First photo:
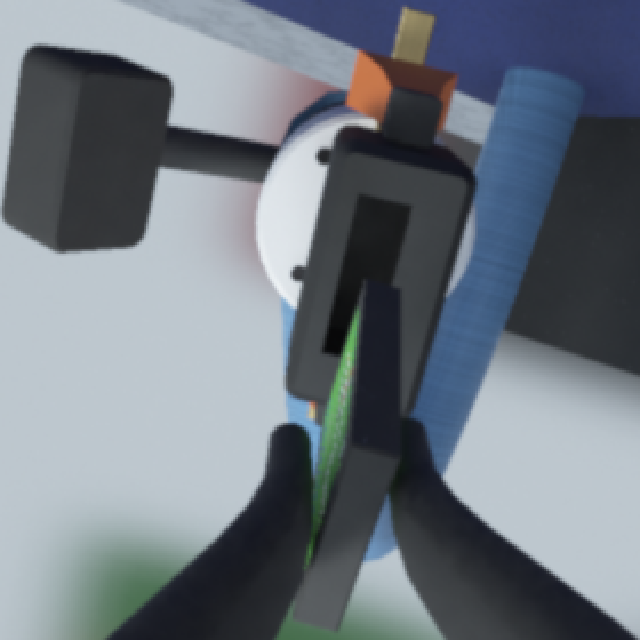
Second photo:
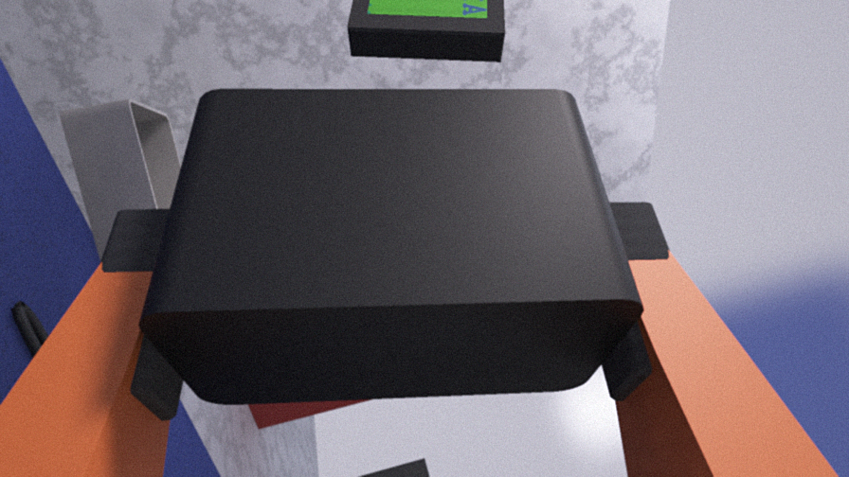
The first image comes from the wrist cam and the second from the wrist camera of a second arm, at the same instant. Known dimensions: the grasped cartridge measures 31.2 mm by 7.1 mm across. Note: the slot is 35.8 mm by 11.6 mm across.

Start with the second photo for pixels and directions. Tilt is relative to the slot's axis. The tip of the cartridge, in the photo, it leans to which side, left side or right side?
left
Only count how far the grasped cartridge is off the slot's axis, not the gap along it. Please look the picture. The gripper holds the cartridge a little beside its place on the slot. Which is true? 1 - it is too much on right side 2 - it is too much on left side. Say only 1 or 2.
1
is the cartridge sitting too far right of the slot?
yes
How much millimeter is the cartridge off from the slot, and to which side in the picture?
8.8 mm to the right
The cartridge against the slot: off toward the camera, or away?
away
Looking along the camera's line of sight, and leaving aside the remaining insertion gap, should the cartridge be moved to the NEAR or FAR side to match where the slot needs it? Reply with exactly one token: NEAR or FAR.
NEAR
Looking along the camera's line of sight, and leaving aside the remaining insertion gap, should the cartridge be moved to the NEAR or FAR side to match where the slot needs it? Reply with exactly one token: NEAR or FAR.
NEAR
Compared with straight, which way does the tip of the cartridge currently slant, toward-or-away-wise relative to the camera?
Away from the camera
